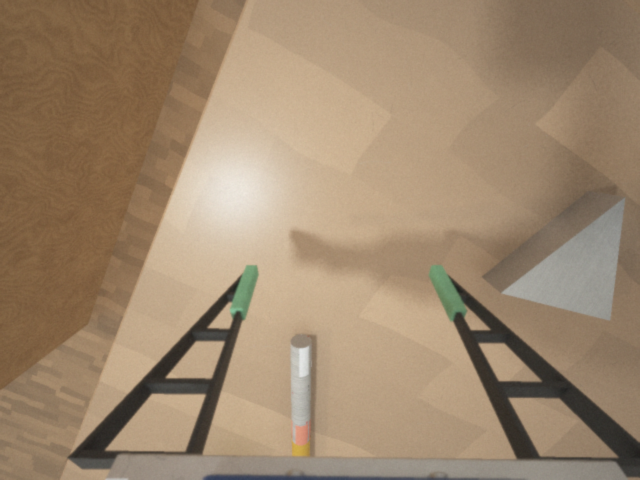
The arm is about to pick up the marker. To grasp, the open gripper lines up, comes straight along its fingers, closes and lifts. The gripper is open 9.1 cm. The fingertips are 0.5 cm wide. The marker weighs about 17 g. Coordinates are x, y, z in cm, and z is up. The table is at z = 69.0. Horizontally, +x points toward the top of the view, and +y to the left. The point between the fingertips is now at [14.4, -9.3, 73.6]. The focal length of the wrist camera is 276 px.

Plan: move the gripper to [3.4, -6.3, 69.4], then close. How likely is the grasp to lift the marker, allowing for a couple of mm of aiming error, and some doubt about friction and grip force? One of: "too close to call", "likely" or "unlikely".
likely

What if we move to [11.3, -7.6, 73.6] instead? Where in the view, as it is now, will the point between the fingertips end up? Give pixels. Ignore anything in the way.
[310, 318]

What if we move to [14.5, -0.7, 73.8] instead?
[179, 269]

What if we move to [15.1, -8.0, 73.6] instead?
[318, 257]

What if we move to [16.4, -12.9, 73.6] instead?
[414, 234]

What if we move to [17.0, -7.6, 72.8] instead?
[311, 217]

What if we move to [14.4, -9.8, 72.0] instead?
[349, 258]

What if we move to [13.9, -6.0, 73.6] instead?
[281, 276]
